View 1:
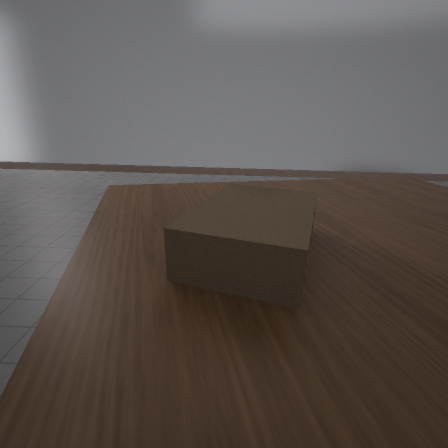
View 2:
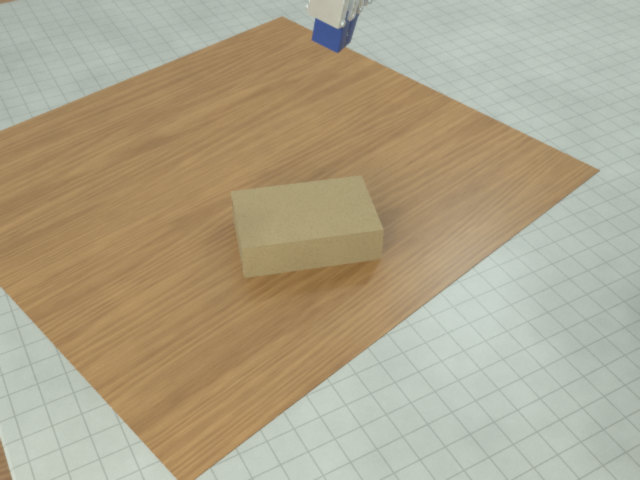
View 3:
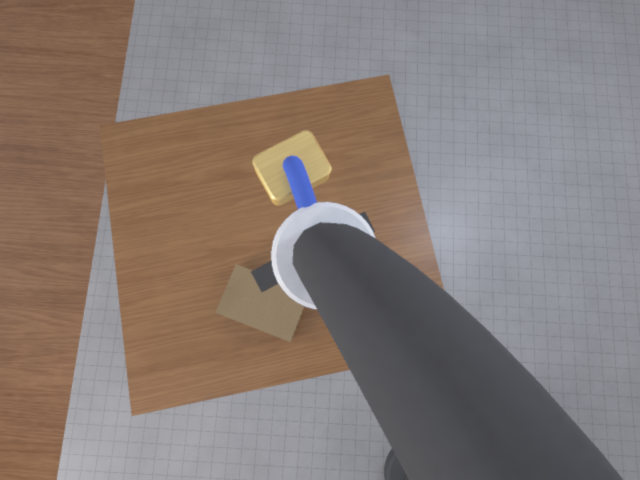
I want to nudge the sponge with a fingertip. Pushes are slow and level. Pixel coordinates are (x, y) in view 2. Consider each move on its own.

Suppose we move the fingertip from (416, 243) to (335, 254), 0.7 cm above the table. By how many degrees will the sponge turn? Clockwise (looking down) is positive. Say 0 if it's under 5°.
25

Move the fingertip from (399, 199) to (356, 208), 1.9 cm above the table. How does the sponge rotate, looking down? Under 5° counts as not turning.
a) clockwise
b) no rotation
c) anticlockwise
b

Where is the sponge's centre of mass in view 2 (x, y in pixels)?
(305, 224)

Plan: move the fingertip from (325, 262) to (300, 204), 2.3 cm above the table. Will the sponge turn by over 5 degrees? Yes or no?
No

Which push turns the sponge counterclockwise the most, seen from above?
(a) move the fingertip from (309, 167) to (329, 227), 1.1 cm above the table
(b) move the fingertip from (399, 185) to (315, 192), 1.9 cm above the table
(b)
